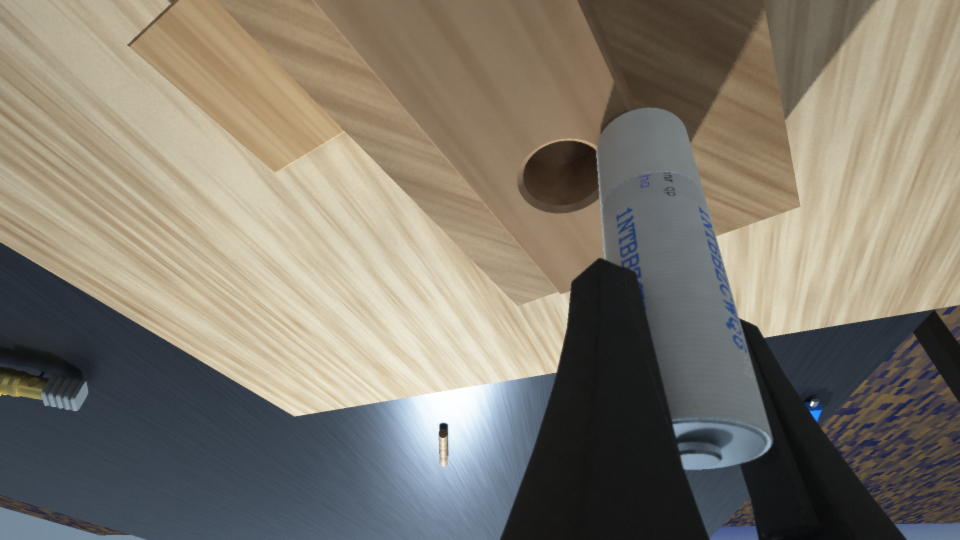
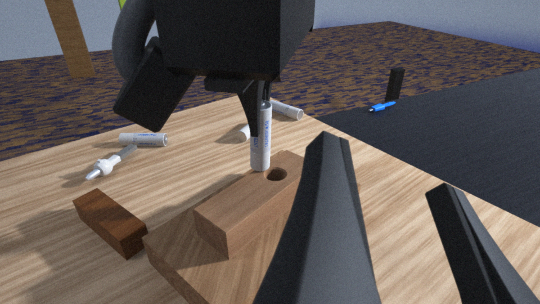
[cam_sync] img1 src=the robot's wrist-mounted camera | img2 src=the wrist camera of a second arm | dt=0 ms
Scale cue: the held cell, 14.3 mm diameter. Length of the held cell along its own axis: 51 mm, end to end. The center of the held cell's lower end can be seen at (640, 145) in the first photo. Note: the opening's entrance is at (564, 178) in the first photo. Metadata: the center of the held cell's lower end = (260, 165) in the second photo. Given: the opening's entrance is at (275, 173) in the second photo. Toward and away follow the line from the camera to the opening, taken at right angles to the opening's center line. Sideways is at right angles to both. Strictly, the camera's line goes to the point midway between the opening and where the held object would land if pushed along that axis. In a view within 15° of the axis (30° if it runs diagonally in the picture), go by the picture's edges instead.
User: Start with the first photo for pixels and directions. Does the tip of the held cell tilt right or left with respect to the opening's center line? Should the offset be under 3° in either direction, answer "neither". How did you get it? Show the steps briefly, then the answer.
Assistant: Tip at (640, 145)
50 mm back along its center line: (692, 448)
If it were straight, that would be at (738, 448)
The difference has a component of 45.3 px left
At about 10.89 px/mm, that's 45.3 / 10.89 = 4.2 mm
Its rear end leans asin(4.2 / 50) = 5° that way, so its tip points right
Answer: right
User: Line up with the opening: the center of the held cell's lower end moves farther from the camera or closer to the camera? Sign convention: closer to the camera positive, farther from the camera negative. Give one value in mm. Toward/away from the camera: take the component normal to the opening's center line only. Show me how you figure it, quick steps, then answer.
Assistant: The first photo: tip at (640, 145), opening at (564, 178)
The second photo: tip at (260, 165), opening at (275, 173)
Let g be the gap along the axis, d the offset away from the first photo's camera, and s the offset to the right in the first photo
s ≈ 13.6 mm
In the first photo it looks -3.2 mm out along the axis: 0.64 g + 0.76 d - 0.09 s = -3.2
In the second photo it looks -11.2 mm across the axis (right is positive): 0.8 d - 0.61 s = -11.2
Solving: g = 1.2 mm, d = -3.6 mm
Answer: -3.6
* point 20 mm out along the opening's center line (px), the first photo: (575, 262)
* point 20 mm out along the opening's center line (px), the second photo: (275, 150)
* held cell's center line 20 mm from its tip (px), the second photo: (260, 143)
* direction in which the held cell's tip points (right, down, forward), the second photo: [-0.03, 0.80, 0.59]
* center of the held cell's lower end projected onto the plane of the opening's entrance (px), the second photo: (260, 166)
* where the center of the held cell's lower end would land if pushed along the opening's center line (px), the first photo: (639, 140)
